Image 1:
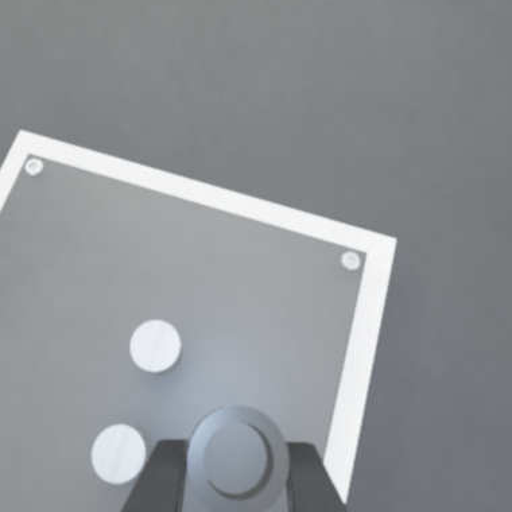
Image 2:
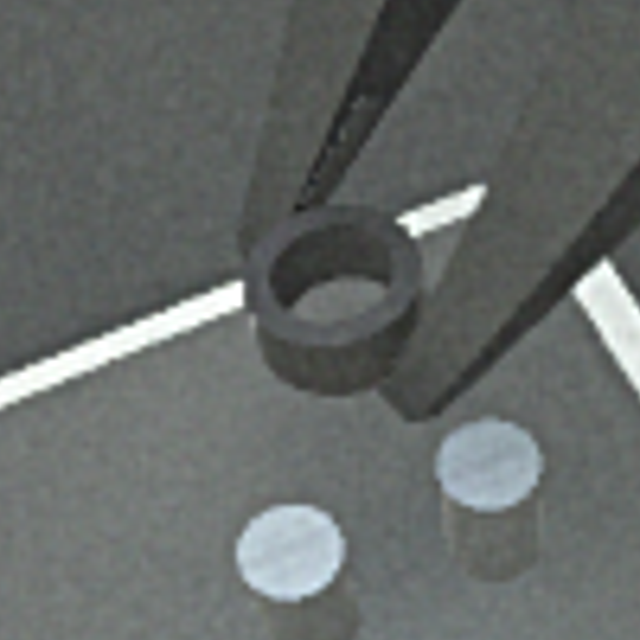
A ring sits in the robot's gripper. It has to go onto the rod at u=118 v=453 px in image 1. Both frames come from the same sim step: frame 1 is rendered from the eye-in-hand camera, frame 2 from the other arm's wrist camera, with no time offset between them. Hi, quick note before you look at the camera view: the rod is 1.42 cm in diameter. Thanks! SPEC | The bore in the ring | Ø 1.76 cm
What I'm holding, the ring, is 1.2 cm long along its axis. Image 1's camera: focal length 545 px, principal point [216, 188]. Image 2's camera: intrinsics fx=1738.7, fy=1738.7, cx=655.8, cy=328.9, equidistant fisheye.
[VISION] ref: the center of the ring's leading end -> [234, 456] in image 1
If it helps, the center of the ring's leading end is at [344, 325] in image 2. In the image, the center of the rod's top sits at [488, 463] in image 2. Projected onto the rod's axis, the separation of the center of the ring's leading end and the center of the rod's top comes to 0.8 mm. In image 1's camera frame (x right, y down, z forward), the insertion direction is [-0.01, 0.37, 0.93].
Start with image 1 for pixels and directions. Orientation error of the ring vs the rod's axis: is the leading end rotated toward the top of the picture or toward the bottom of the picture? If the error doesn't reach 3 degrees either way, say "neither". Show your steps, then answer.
Leading end at [234, 456]
10 mm back along its center line: [237, 459]
If it were straight, that would be at [235, 460]
The difference has a component of 0.5 px toward the top of the picture
At about 4.41 px/mm, that's 0.5 / 4.41 = 0.1 mm
Its rear end leans asin(0.1 / 10) = 1° that way, so its leading end points toward the bottom of the picture
Final answer: neither
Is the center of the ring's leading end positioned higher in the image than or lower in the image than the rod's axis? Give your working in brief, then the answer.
Leading end at [234, 456], rod at [118, 453]
Gap along the axis ≈ 0.8 mm
Pushed straight on, it lands at [234, 456]
Its miss has a component of 3.0 px toward the bottom of the picture
Scale that way ≈ 4.1 px/mm
Offset = 3.0 / 4.1 = 0.7 mm
Final answer: Lower
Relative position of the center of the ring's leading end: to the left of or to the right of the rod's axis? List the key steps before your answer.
Leading end at [234, 456], rod at [118, 453]
Gap along the axis ≈ 0.8 mm
Pushed straight on, it lands at [234, 456]
Its miss has a component of 115.5 px to the right
Scale that way ≈ 3.7 px/mm
Offset = 115.5 / 3.7 = 31.2 mm
Final answer: Right
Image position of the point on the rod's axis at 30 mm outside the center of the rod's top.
[97, 464]
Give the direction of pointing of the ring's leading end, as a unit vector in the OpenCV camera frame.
[-0.06, 0.38, 0.92]
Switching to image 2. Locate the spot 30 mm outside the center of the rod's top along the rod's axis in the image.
[476, 335]
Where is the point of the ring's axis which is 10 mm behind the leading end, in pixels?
[333, 281]
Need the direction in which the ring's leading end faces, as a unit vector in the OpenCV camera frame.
[0.01, 0.61, 0.79]
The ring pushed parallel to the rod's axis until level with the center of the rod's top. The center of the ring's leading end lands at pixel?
[345, 328]
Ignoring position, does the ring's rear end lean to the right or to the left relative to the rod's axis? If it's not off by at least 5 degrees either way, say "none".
none
